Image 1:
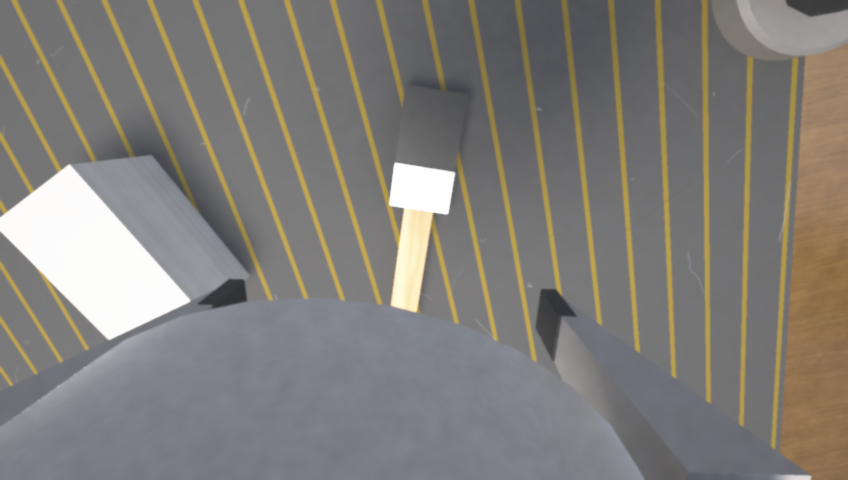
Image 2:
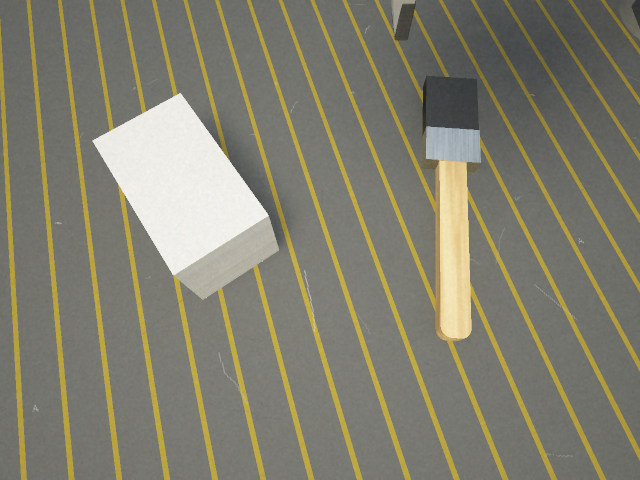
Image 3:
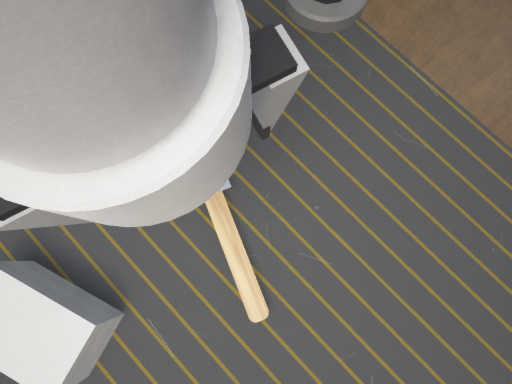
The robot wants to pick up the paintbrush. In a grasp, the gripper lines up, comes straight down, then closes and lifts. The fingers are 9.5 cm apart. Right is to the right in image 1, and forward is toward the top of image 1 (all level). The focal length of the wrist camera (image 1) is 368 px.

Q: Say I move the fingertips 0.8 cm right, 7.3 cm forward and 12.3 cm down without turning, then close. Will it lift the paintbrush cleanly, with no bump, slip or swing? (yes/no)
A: yes

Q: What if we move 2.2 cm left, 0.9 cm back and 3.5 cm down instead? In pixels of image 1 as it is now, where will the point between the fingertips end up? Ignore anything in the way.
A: (349, 284)

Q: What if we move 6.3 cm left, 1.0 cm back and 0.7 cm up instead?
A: (194, 342)
